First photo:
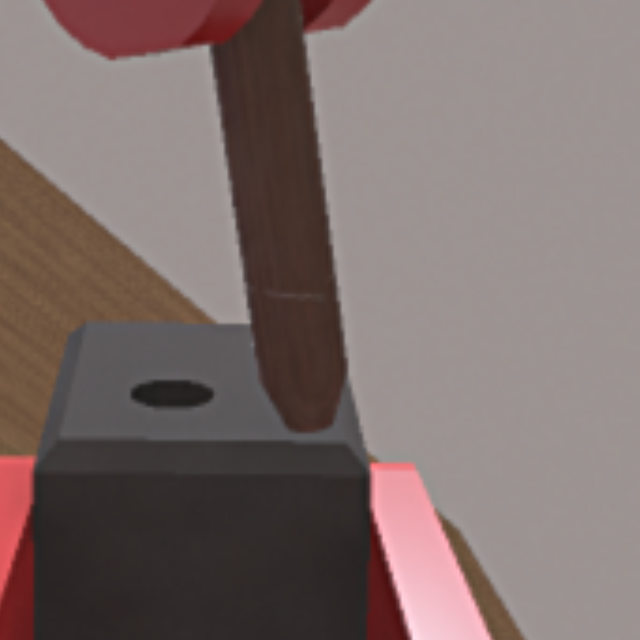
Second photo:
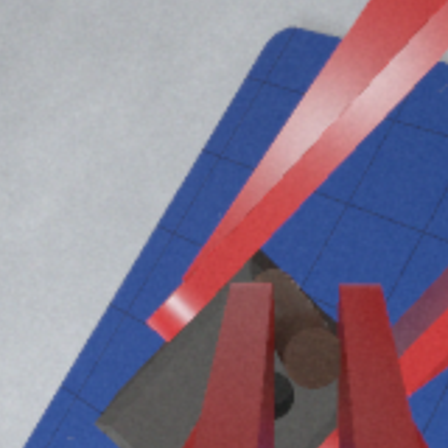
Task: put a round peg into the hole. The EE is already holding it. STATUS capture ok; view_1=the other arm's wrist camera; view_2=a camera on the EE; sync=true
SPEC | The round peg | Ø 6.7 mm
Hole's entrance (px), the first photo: (172, 393)
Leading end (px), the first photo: (310, 422)
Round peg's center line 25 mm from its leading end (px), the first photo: (264, 95)
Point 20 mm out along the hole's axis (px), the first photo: (174, 151)
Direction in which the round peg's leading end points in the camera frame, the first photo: [0.15, 0.95, 0.27]
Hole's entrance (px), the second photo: (270, 395)
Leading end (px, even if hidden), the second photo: (270, 287)
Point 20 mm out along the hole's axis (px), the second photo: (265, 429)
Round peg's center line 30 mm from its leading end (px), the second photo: (301, 337)
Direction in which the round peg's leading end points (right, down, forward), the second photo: [-0.11, 0.00, 0.99]
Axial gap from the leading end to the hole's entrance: 2.0 mm
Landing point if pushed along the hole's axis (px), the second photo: (270, 286)
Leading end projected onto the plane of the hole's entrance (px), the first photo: (309, 448)
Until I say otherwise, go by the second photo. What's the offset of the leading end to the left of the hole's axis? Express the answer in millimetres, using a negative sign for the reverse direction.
-0.1
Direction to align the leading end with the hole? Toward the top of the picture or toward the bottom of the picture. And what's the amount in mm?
Down, 15.2 mm
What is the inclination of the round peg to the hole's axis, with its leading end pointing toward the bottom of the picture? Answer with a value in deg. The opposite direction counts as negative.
-4.0
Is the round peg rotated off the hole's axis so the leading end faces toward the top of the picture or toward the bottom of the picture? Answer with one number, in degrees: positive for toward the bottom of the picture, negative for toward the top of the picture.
-4.0
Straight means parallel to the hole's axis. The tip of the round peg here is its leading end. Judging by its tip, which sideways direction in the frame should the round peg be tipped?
Right
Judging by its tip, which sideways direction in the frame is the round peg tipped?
Left
